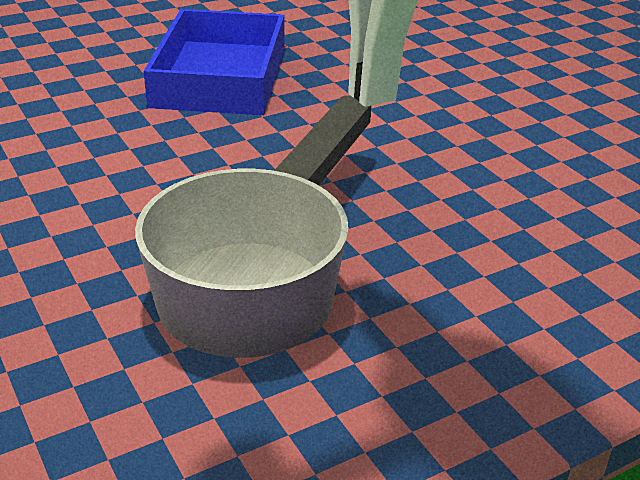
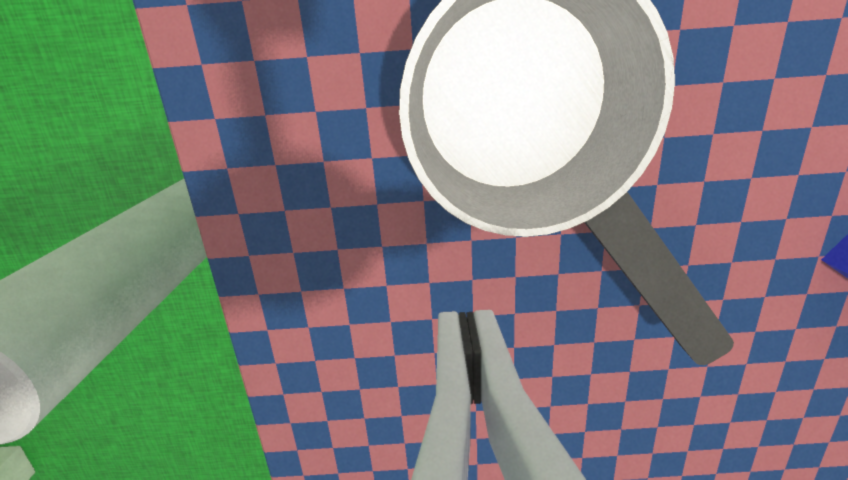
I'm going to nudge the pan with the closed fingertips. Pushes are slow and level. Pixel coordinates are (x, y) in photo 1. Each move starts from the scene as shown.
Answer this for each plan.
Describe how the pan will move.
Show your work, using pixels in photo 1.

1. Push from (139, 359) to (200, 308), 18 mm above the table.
Center of mass: (252, 258)
Looking along the push, its line passes 2 mm right of the center of mass.
That leaves almost no lever to turn it.
Answer: It slides along with almost no turn.

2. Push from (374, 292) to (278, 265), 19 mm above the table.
Center of mass: (252, 258)
Looking along the push, its line passes 2 mm right of the center of mass.
That leaves almost no lever to turn it.
Answer: It slides along with almost no turn.

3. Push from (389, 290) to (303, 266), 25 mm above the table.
Center of mass: (252, 258)
The line of the push goes through the center of mass.
That leaves almost no lever to turn it.
Answer: It slides along with almost no turn.
